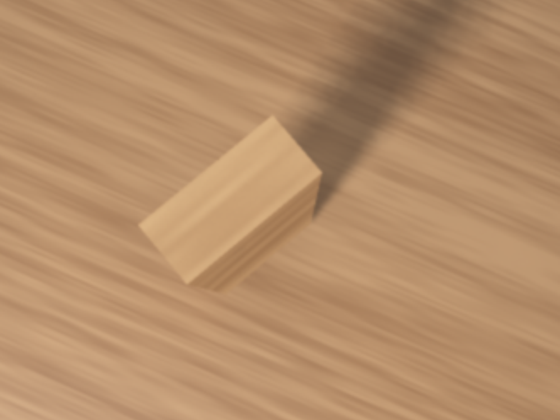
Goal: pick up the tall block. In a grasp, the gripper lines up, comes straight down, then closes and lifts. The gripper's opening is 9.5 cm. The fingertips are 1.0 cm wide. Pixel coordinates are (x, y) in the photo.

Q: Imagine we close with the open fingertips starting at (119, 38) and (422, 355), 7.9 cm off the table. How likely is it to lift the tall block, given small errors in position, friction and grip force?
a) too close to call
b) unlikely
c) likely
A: c
